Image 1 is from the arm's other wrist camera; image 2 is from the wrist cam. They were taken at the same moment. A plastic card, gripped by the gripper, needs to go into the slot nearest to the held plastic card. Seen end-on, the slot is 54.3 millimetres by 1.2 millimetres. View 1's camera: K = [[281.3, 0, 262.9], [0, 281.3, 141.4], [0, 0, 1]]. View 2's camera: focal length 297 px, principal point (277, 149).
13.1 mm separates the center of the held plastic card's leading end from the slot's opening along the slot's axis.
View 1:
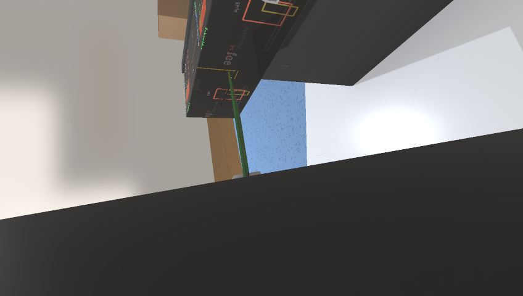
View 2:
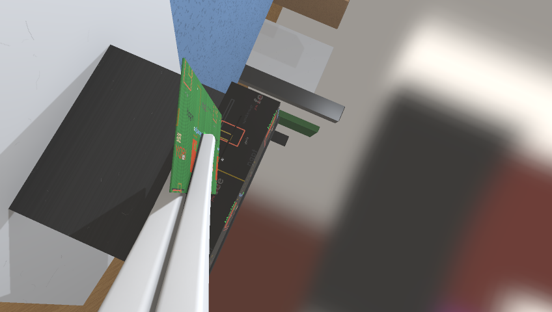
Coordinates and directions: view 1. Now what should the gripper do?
Swing the plastic card's rear end 2.0° left and 2.8° away from the camera, pivoting on its tip. Turn it 21.0° clockwise, as seen from its rear end. Shift the plastic card 2.1 mm left and 6.9 mm away from the camera. Then guide it straight in.
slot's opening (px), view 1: (230, 85)
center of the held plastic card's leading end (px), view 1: (235, 98)
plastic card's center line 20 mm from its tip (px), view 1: (239, 128)
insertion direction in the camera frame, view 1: [-0.13, -0.94, 0.32]
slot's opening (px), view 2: (225, 148)
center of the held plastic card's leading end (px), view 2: (218, 153)
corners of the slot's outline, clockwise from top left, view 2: (239, 116), (241, 117), (210, 181), (208, 181)
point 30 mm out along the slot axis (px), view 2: (219, 138)
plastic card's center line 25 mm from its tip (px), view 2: (210, 147)
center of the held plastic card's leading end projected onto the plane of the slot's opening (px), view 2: (220, 157)
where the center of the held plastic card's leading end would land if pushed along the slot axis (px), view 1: (233, 79)

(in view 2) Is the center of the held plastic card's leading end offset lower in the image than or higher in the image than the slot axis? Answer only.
lower

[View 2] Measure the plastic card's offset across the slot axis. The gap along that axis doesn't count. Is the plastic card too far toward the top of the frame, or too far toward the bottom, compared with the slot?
Too far toward the bottom
